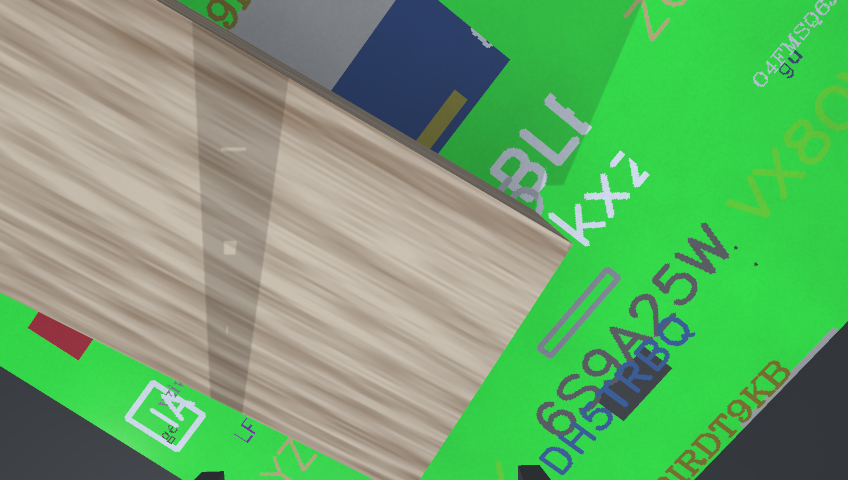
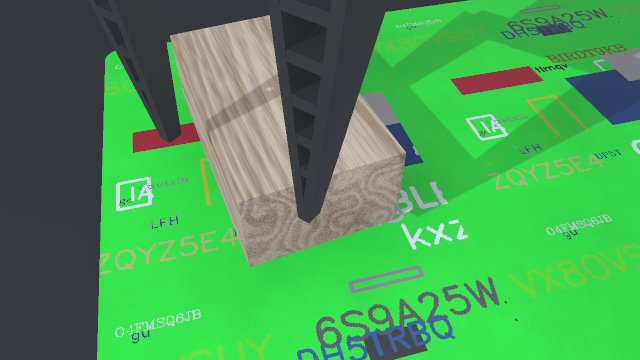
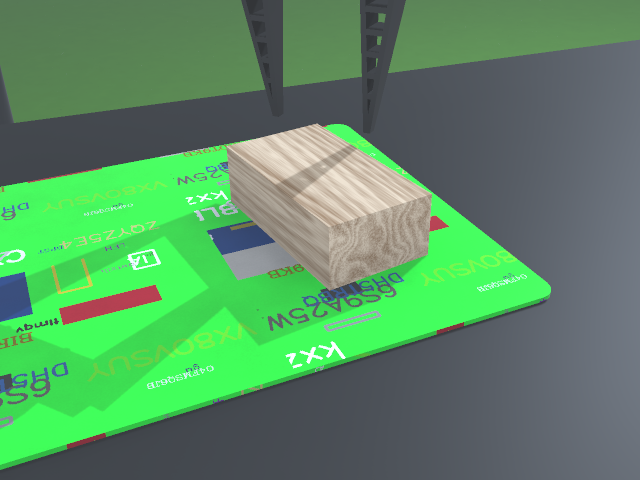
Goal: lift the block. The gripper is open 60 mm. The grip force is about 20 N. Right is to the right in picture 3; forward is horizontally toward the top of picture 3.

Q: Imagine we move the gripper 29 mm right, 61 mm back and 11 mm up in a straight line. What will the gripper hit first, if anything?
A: Nothing
